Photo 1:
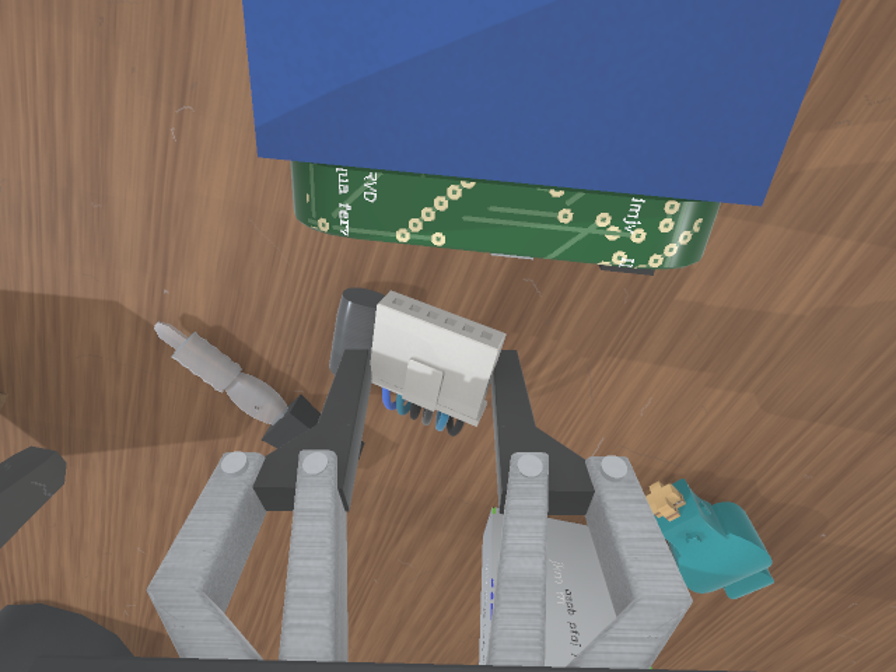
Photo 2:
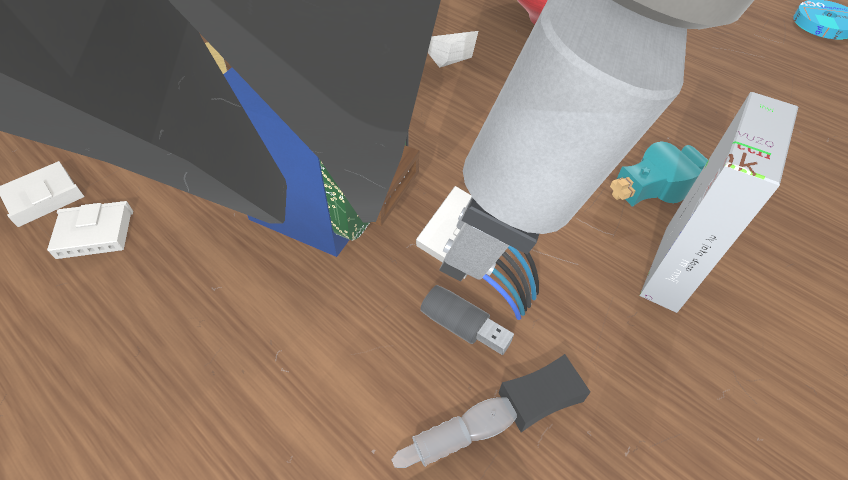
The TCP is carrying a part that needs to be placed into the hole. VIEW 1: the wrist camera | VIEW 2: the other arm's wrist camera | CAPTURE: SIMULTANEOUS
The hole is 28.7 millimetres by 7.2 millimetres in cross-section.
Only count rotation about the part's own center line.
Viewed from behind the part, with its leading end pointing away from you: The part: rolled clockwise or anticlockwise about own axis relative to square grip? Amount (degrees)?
anticlockwise, 20°
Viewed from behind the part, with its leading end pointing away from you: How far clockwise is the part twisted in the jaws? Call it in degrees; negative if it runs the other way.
-20
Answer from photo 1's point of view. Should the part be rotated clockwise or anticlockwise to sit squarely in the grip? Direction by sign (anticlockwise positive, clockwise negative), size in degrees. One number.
20
